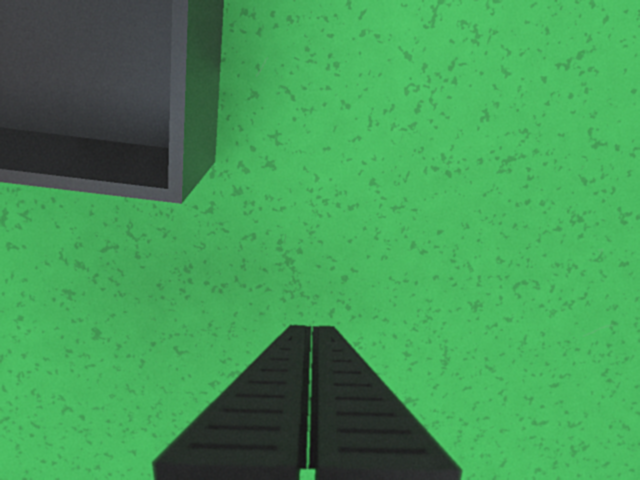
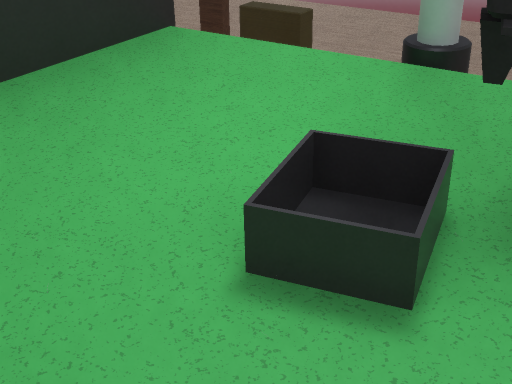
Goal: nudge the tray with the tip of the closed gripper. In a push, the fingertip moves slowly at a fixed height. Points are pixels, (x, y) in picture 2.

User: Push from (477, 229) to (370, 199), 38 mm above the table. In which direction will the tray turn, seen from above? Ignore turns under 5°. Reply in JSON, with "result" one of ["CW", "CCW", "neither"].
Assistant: {"result": "neither"}

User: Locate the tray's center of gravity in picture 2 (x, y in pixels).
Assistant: (354, 216)
